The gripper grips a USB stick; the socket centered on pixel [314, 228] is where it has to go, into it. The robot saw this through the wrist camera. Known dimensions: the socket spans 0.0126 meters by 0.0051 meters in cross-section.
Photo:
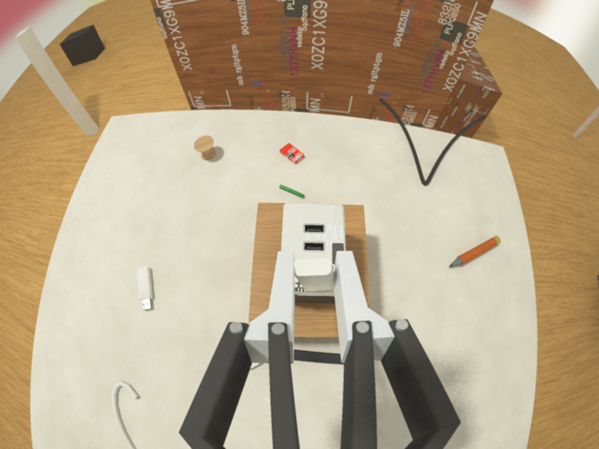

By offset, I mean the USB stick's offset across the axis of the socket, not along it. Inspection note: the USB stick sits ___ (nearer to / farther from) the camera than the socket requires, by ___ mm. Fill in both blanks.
Nearer to, 39 mm
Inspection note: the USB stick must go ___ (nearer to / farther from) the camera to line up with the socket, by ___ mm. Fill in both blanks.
Farther from, 39 mm
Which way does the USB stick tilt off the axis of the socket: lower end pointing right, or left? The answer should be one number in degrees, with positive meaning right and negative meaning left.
+8
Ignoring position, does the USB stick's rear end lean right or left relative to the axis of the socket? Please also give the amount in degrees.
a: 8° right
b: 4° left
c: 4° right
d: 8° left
d
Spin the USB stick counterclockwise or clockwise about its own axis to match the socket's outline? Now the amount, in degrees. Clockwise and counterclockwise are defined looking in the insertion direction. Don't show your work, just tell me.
1° clockwise
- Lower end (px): [320, 288]
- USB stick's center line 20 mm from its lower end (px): [317, 281]
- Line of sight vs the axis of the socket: 22°
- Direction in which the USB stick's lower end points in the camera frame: [0.14, 0.40, 0.90]
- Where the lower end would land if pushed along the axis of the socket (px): [320, 288]
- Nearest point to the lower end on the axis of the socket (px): [314, 226]
